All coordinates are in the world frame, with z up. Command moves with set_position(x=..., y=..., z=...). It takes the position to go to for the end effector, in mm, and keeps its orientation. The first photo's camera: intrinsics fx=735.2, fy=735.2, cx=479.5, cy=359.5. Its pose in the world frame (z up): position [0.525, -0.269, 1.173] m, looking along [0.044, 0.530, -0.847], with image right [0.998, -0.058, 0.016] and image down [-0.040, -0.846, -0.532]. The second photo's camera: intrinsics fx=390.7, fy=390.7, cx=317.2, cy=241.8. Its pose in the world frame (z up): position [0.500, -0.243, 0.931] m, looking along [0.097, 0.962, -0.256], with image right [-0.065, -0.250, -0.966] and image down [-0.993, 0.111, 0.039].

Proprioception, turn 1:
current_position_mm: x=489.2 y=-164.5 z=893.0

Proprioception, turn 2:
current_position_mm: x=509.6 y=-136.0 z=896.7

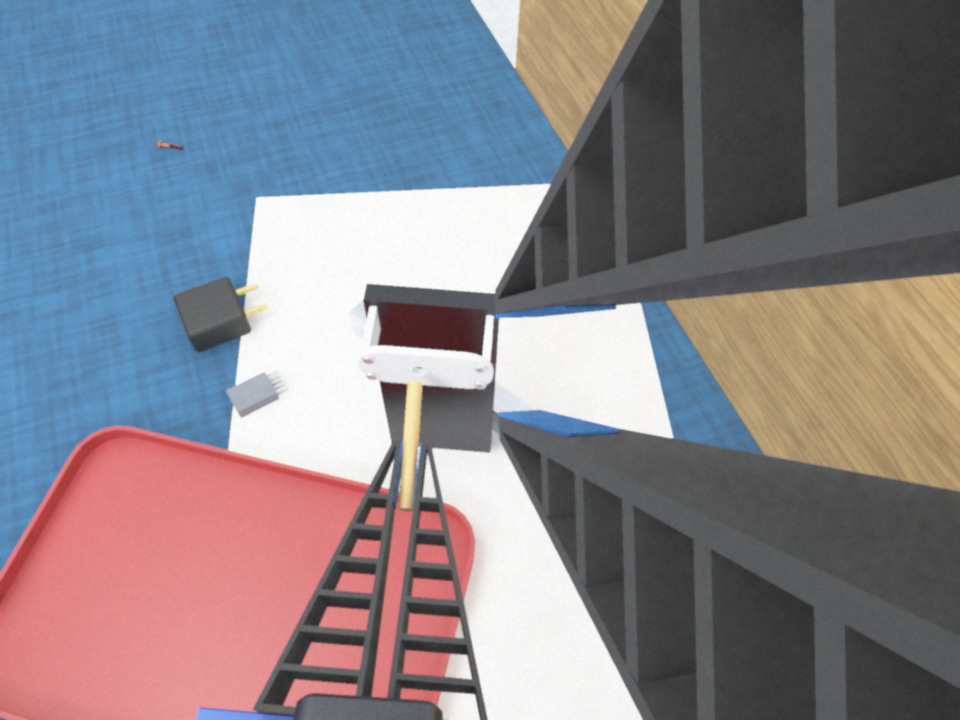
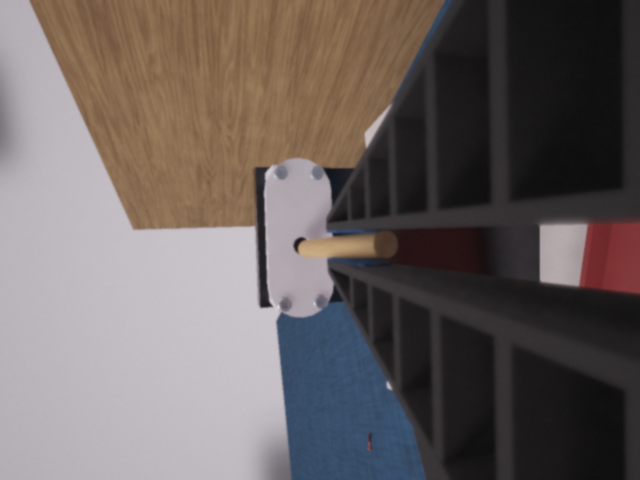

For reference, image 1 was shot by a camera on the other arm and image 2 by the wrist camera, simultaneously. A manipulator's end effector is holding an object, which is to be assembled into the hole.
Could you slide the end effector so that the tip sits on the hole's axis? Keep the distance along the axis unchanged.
set_position(x=510.6, y=-136.1, z=896.8)

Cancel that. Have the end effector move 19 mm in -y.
set_position(x=509.6, y=-155.0, z=896.7)
